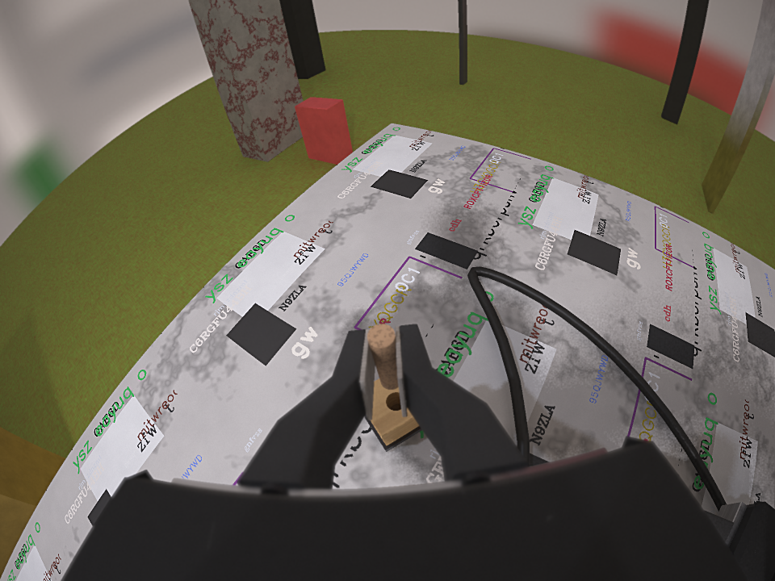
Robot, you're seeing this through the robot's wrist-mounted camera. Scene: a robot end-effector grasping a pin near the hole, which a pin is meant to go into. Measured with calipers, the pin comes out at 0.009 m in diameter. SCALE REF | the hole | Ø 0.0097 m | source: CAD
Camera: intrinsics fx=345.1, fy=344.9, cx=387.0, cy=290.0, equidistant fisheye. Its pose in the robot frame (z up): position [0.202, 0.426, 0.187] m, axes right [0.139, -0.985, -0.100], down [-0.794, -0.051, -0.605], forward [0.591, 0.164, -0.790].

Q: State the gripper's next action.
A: It's lined up and straight, so guide it straight in.
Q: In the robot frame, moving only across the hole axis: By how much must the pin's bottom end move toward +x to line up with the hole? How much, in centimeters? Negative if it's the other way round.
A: -0.01
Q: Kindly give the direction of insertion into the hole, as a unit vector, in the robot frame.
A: [0.00, 0.00, -1.00]
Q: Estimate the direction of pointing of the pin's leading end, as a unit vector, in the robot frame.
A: [0.00, 0.00, -1.00]
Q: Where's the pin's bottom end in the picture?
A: (391, 379)
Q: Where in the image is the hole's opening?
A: (395, 401)
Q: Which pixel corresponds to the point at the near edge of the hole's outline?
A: (398, 410)
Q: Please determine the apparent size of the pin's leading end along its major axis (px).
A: 22 px
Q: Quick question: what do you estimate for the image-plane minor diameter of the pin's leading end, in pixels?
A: 20 px
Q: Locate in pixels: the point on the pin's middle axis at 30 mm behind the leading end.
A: (383, 345)
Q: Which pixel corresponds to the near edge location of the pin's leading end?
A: (393, 389)
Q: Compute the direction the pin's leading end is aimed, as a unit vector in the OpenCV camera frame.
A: [0.10, 0.61, 0.79]
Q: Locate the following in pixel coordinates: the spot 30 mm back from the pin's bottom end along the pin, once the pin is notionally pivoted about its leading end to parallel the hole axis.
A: (383, 345)
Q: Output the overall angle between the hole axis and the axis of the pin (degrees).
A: 0.2°
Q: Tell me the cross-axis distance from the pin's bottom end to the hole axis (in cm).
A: 0.03 cm
